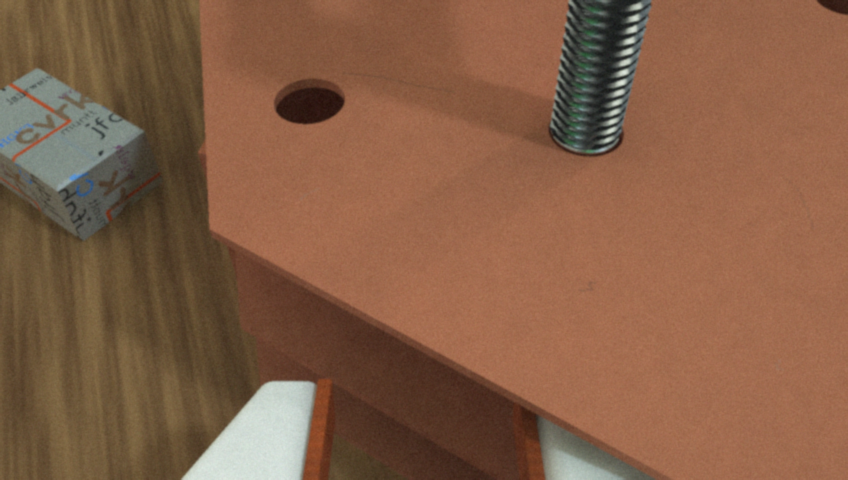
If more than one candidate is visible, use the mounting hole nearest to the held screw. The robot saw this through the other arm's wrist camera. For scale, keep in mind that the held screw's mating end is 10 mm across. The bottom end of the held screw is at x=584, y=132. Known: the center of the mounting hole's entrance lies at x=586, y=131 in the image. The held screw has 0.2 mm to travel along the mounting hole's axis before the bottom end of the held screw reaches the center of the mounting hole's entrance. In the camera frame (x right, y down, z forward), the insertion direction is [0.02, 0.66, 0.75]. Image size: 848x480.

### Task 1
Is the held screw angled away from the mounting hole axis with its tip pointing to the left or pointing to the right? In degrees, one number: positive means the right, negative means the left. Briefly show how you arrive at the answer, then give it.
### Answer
Tip at x=584, y=132
10 mm back along its center line: x=595, y=74
If it were straight, that would be at x=594, y=74
The difference has a component of 1.2 px to the right
At about 7.75 px/mm, that's 1.2 / 7.75 = 0.2 mm
Its back end leans asin(0.2 / 10) = 1° that way, so its tip points to the left
Answer: -1
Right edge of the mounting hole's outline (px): x=623, y=136
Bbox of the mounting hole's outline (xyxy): [548, 107, 623, 156]
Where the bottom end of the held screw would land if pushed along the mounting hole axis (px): x=584, y=133
